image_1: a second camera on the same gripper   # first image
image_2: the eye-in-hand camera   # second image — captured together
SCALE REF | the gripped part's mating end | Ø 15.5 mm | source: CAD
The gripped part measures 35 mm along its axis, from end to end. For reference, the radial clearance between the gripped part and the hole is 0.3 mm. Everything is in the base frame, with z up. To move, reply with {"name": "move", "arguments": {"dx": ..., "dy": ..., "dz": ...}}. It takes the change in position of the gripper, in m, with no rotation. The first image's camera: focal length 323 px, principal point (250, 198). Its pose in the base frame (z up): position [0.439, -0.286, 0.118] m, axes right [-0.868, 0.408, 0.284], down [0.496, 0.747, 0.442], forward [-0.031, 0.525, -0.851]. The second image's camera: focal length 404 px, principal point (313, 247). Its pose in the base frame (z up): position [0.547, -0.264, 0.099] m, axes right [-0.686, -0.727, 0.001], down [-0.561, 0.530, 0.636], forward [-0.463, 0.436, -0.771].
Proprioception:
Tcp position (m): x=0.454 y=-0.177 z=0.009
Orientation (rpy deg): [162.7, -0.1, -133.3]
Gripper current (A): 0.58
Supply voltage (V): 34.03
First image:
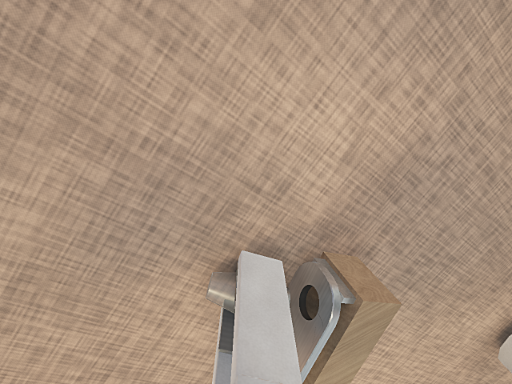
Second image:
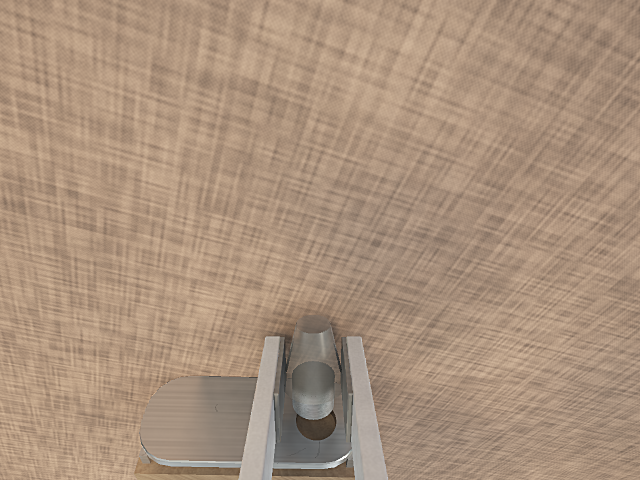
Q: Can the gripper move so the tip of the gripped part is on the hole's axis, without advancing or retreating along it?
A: {"name": "move", "arguments": {"dx": -0.001, "dy": -0.001, "dz": -0.001}}
